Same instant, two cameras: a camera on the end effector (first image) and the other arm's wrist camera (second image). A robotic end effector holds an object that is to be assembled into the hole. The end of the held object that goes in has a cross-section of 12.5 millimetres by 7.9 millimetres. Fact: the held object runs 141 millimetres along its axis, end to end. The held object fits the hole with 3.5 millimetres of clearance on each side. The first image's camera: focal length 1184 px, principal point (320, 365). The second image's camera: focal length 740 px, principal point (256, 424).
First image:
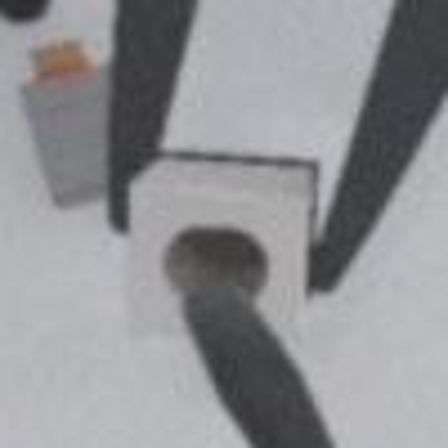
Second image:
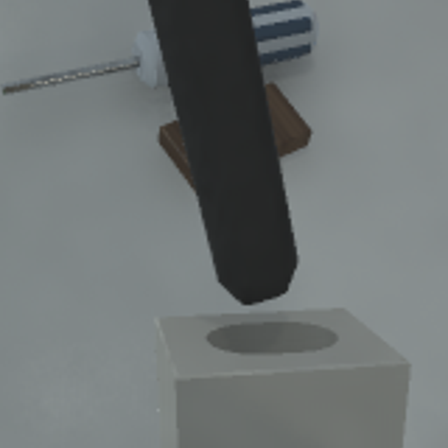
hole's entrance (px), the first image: (215, 266)
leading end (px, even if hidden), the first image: (212, 301)
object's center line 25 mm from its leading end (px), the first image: (233, 339)
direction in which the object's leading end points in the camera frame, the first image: [-0.22, -0.29, 0.93]
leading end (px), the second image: (263, 296)
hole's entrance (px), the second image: (272, 337)
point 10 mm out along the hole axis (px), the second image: (273, 269)
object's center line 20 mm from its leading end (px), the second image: (233, 159)
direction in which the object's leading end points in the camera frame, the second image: [0.21, 0.86, 0.47]
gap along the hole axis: 4.8 mm
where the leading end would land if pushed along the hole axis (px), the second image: (263, 326)
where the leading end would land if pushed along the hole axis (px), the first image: (215, 295)

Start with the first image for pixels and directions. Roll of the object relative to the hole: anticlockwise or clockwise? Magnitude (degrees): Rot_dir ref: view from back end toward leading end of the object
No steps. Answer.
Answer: anticlockwise, 6.3°

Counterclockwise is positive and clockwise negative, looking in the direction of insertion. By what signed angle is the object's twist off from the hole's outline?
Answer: +6.3°

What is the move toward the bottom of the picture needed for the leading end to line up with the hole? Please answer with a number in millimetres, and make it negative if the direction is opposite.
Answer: -5.3

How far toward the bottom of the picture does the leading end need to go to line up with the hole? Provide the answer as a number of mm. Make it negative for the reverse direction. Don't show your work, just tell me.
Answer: -5.3

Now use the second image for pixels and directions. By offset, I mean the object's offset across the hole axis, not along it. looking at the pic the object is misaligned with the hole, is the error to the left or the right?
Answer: to the left

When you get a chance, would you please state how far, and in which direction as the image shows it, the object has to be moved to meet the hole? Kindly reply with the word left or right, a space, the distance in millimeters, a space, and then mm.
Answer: right 1.4 mm

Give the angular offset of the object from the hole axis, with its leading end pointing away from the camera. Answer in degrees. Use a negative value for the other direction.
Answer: +4.4
